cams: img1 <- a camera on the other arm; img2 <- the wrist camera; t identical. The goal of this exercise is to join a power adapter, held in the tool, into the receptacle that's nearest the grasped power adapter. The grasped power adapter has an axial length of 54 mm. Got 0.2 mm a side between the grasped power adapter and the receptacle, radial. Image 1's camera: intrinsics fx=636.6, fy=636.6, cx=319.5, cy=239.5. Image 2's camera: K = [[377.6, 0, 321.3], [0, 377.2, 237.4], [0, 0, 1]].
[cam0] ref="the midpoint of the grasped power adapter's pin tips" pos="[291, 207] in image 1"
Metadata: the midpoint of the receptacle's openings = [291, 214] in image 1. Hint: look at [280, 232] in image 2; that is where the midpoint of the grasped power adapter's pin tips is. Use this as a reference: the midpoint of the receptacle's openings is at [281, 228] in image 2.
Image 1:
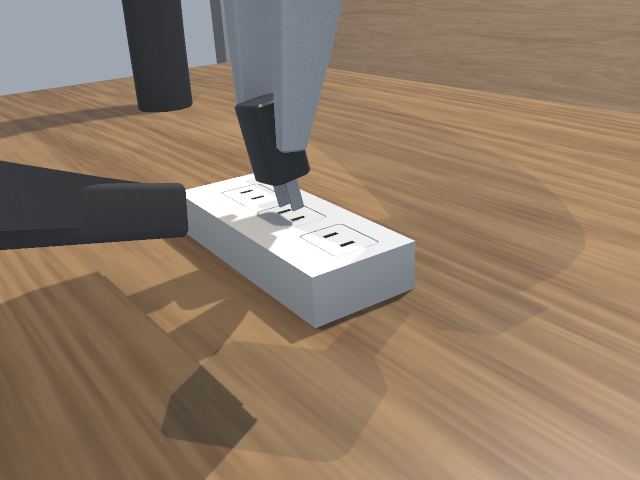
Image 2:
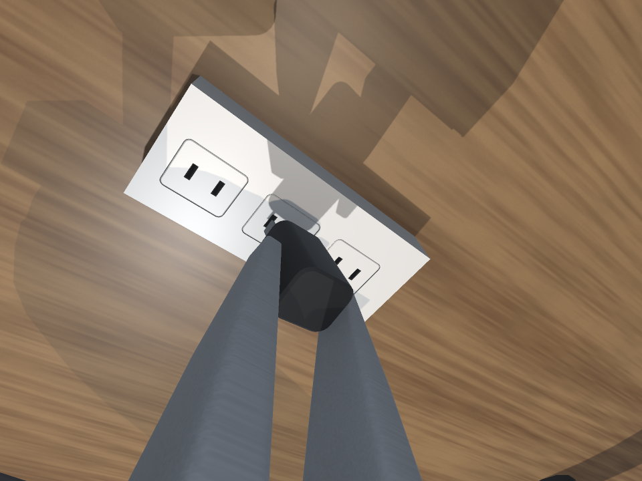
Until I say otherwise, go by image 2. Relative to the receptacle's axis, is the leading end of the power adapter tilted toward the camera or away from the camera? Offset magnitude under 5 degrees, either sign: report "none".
none
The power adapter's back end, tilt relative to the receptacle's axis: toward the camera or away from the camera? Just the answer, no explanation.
toward
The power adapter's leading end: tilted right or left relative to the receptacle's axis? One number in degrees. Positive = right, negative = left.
-10.8
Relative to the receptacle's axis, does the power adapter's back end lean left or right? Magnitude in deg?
10.8 degrees right
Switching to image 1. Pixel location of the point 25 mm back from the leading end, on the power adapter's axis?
[278, 159]
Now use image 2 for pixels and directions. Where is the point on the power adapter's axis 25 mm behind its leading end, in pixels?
[293, 259]
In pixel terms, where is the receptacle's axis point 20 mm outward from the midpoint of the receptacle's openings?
[283, 251]
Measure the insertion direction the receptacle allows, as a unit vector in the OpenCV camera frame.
[-0.13, -0.50, 0.86]
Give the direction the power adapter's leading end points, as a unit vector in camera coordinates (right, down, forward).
[-0.31, -0.45, 0.84]
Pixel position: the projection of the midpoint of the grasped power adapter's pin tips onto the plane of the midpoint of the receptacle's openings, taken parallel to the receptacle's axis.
[279, 227]
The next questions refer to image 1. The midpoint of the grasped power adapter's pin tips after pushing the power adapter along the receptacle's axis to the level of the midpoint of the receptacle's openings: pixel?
[292, 215]
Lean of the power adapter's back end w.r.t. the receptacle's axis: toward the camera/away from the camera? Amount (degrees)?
2.1 degrees away
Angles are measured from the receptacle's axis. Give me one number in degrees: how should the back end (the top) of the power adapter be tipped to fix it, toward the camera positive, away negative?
+2.1°
